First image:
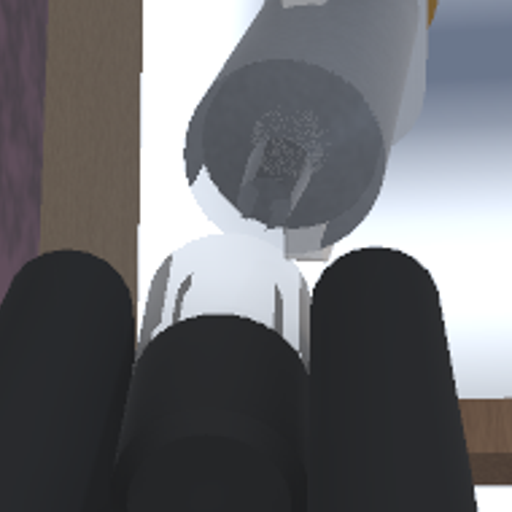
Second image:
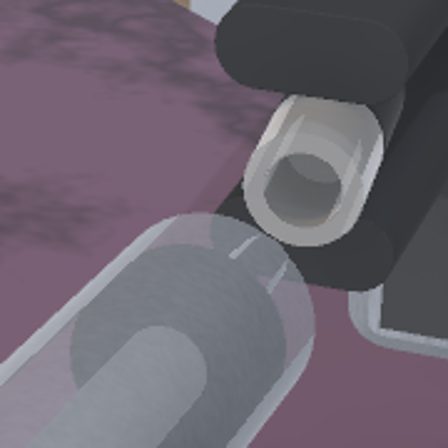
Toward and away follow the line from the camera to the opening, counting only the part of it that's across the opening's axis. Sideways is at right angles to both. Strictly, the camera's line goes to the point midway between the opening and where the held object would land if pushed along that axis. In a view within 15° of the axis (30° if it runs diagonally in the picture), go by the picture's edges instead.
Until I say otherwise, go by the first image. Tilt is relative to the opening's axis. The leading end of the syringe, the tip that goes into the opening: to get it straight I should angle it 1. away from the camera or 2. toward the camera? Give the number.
1

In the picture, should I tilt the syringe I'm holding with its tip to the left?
No

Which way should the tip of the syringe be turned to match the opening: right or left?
Right

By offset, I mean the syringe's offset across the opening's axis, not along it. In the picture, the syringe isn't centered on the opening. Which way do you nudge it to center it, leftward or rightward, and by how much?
Leftward, 2 mm
